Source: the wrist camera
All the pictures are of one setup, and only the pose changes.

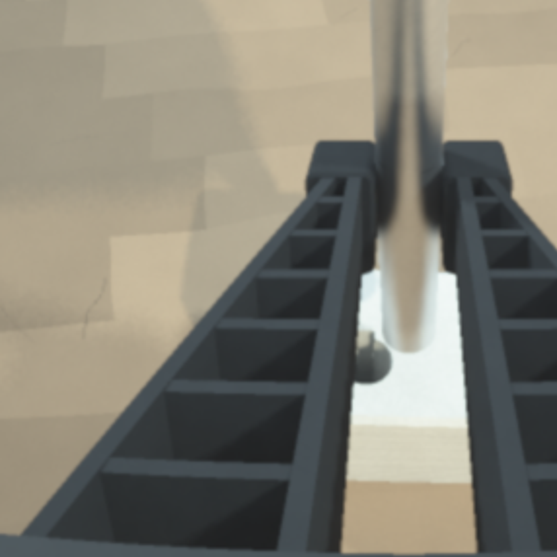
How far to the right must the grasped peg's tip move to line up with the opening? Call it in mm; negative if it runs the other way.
-7.4
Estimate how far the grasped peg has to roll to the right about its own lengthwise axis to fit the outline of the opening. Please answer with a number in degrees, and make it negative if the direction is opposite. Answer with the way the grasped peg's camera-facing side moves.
22
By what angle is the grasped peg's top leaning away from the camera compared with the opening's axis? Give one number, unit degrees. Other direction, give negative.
2
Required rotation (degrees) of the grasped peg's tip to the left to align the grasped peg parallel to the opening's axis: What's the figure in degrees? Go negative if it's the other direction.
4
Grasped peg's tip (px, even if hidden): (408, 332)
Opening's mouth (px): (365, 360)
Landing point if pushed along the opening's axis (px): (405, 363)

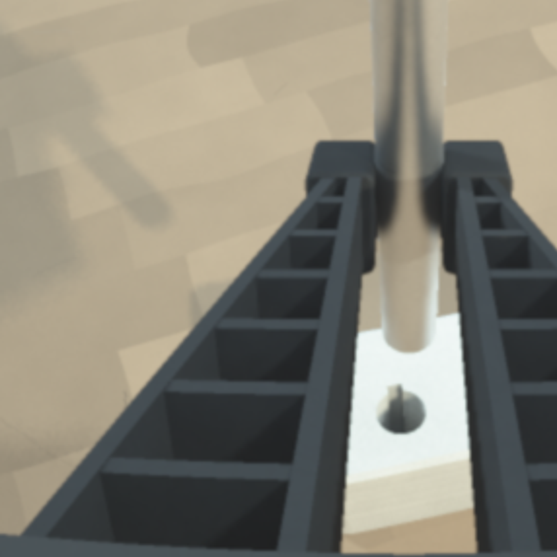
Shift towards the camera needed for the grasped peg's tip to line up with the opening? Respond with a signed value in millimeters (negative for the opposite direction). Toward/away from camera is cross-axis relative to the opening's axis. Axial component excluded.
0.1
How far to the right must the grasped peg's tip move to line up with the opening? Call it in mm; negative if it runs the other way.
-1.6
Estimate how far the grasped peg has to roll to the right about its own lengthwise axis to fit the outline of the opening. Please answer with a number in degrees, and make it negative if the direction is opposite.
13
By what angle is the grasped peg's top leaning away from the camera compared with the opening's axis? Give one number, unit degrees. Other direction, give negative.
0
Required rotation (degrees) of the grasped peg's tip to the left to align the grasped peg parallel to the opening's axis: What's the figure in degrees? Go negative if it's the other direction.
0
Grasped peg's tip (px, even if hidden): (408, 332)
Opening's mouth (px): (401, 412)
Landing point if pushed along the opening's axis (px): (408, 411)

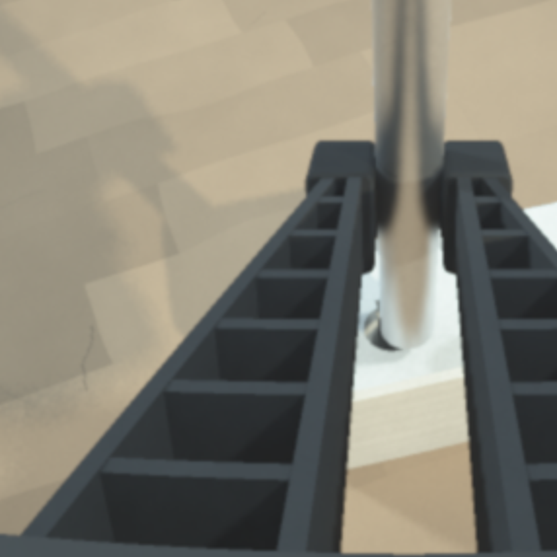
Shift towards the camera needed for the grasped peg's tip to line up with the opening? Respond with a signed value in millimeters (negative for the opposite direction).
-2.7
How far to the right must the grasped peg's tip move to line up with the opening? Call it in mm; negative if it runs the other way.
-2.8
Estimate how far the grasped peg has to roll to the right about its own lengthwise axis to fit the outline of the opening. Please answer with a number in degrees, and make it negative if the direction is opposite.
15
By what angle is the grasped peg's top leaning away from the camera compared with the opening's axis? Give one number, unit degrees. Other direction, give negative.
-2
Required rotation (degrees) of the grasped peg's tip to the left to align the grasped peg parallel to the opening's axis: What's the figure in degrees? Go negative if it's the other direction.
0
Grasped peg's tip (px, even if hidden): (407, 327)
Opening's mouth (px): (391, 327)
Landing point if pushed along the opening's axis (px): (407, 339)

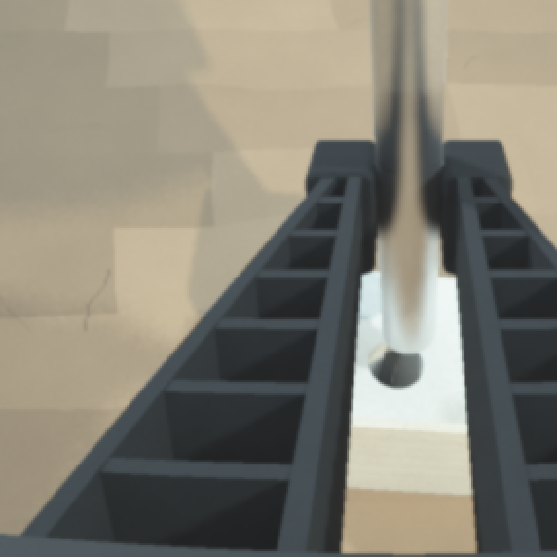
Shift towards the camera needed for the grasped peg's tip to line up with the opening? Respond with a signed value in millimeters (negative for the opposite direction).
2.3
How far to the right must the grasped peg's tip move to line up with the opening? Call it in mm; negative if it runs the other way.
-0.6
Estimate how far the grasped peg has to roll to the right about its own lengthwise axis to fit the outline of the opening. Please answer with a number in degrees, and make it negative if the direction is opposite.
0
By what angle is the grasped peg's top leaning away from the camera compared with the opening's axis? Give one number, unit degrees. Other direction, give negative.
-2
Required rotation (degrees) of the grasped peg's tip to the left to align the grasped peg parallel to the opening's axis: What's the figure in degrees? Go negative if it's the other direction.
9
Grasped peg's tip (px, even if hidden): (408, 332)
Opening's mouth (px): (395, 364)
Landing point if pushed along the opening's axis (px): (402, 355)

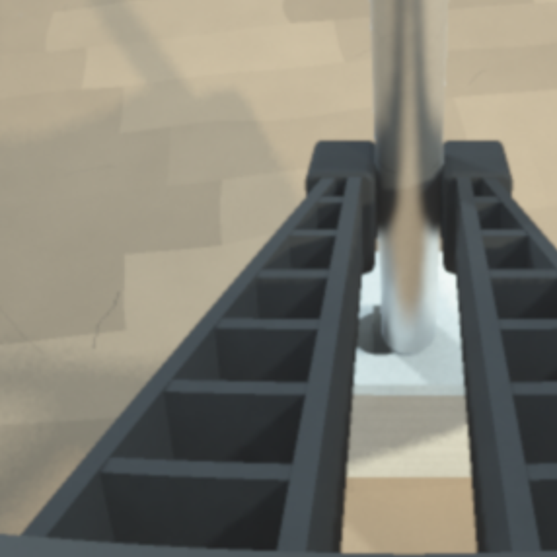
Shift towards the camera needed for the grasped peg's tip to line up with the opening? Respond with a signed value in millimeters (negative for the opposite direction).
-0.4
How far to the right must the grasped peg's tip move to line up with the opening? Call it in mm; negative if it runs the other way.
-5.0
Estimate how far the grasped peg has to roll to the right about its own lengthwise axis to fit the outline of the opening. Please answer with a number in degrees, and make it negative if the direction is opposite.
0
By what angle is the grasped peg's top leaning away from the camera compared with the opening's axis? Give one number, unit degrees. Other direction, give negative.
-7
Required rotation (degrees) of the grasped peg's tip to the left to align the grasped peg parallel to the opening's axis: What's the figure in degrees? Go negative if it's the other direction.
0
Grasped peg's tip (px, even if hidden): (408, 332)
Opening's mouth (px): (380, 333)
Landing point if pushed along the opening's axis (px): (408, 334)

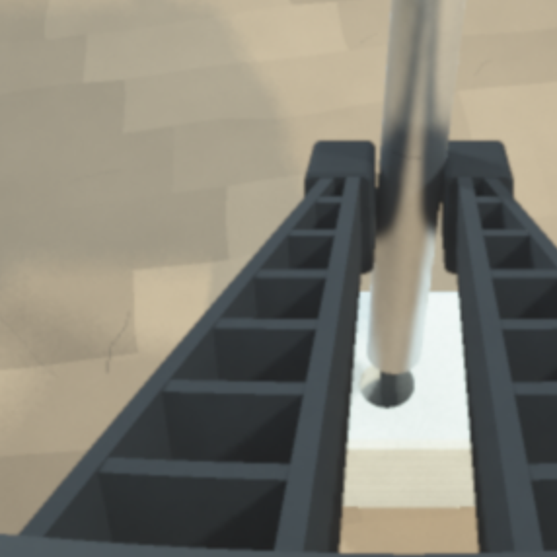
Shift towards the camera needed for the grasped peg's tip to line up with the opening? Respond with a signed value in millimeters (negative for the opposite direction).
-0.8
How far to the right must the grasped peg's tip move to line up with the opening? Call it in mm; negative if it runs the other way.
-1.3
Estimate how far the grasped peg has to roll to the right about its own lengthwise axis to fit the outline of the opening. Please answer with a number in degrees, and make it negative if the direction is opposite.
-29
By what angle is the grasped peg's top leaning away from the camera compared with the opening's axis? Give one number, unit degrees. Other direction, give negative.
9
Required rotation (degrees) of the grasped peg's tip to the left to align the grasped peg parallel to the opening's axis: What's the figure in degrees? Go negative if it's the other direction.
-5
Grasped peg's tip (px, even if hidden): (393, 354)
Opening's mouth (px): (387, 384)
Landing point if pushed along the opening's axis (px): (394, 387)

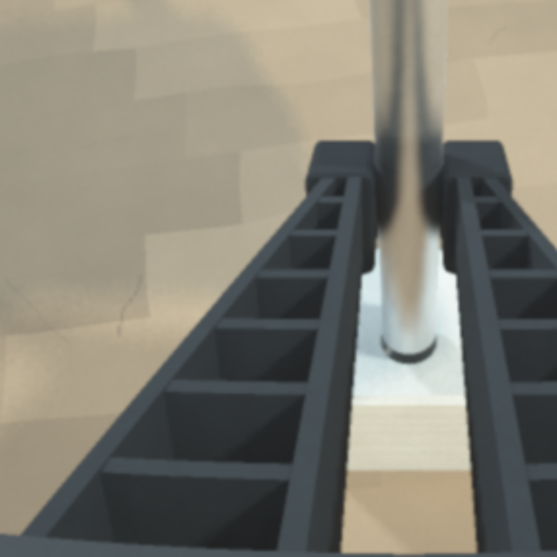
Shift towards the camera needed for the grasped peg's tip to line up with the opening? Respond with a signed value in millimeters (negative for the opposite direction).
0.0
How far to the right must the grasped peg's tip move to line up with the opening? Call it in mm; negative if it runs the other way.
0.0
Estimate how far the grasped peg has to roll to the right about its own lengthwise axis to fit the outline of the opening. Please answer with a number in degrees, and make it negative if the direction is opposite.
0
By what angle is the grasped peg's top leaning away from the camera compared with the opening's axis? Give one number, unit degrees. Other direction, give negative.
0
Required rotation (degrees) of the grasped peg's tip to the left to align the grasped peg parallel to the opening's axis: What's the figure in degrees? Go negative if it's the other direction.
0
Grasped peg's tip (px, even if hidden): (408, 332)
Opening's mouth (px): (408, 340)
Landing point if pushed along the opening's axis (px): (408, 340)

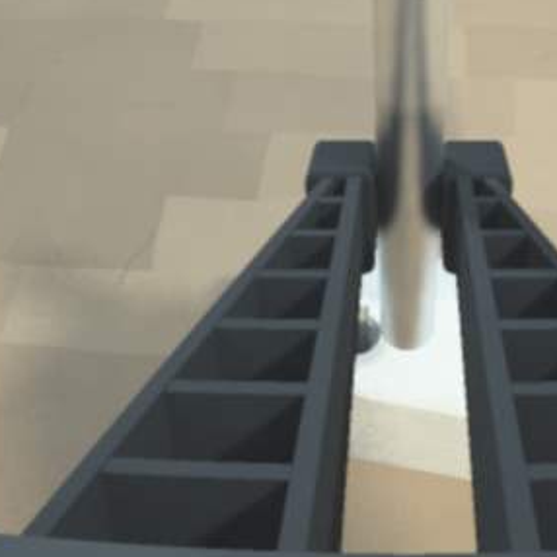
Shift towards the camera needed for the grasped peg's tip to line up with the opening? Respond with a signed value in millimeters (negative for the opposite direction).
-6.8
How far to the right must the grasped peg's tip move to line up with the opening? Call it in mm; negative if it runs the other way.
-9.8
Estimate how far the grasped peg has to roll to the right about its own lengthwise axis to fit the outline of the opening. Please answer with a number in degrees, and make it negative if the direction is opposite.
-12
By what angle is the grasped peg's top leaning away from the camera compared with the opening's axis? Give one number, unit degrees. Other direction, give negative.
-1
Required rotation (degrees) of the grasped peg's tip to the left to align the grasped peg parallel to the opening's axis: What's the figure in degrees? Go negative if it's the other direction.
0
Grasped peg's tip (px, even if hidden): (407, 329)
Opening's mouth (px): (353, 332)
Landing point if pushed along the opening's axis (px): (407, 361)
